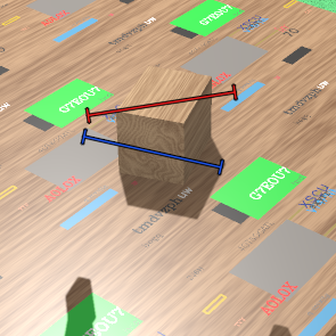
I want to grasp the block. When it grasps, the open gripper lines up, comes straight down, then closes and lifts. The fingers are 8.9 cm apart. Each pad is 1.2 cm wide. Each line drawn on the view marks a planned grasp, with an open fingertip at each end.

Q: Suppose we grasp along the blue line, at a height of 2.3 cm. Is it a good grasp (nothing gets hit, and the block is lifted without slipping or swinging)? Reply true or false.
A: true
